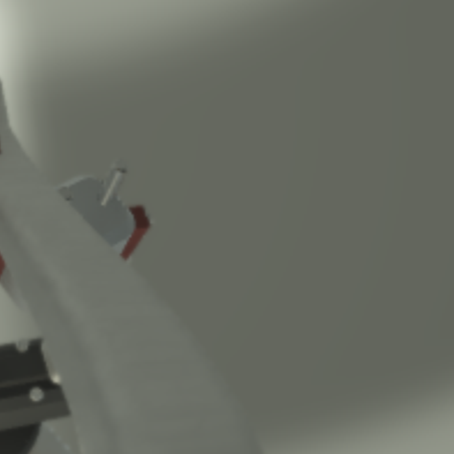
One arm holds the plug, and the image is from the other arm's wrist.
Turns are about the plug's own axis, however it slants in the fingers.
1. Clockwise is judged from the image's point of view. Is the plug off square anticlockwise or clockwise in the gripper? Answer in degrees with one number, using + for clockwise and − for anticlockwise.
-19
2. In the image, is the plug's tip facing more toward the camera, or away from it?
toward
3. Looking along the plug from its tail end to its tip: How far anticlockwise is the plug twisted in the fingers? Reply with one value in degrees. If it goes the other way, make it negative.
-19
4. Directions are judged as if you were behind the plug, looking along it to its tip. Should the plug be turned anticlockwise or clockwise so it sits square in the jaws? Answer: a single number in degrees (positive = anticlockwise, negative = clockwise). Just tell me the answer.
+19
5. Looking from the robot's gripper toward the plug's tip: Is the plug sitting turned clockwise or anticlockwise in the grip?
clockwise
